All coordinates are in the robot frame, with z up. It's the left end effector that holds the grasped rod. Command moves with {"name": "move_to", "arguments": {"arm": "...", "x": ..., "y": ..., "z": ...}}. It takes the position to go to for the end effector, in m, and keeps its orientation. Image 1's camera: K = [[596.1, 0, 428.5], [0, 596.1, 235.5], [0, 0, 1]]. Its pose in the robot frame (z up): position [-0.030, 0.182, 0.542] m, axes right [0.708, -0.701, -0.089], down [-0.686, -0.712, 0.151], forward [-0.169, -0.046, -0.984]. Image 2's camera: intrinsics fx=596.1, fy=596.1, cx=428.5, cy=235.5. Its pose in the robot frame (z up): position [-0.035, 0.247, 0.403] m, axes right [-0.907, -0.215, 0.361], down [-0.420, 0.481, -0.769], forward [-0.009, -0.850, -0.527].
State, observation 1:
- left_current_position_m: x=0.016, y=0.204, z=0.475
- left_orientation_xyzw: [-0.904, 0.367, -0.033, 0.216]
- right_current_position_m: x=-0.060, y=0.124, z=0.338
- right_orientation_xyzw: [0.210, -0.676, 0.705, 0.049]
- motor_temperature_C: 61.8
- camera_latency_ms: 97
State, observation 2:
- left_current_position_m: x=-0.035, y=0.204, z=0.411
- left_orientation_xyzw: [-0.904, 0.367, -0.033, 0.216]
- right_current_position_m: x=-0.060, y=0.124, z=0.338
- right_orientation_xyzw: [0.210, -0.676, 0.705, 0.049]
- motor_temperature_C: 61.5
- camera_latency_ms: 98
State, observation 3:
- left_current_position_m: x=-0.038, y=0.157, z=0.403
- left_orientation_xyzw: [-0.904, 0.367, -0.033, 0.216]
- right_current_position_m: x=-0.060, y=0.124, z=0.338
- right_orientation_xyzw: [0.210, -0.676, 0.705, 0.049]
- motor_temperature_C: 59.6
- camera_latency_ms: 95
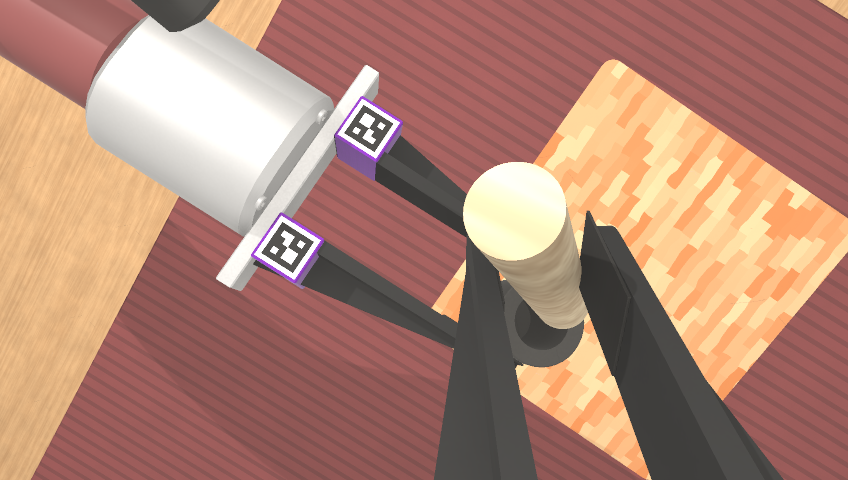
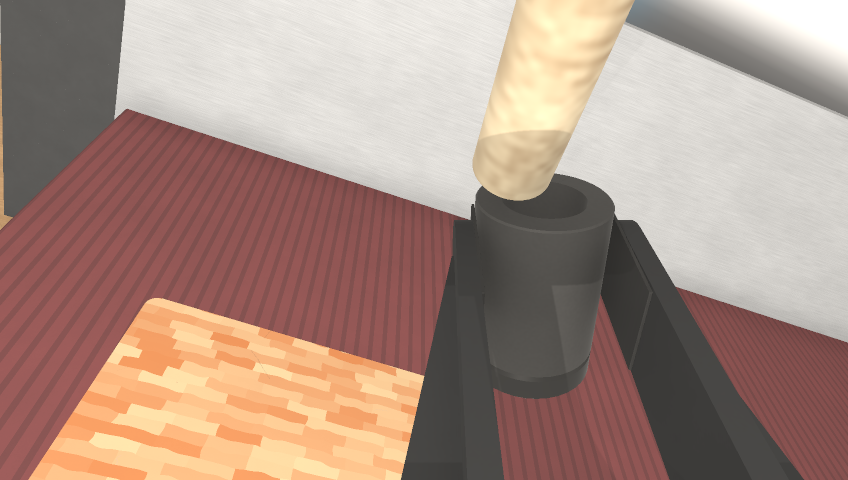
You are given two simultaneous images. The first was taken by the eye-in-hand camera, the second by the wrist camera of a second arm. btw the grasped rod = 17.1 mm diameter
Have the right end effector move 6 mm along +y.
{"name": "move_to", "arguments": {"arm": "right", "x": -0.060, "y": 0.130, "z": 0.338}}
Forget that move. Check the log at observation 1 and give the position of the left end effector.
x=0.016, y=0.204, z=0.475
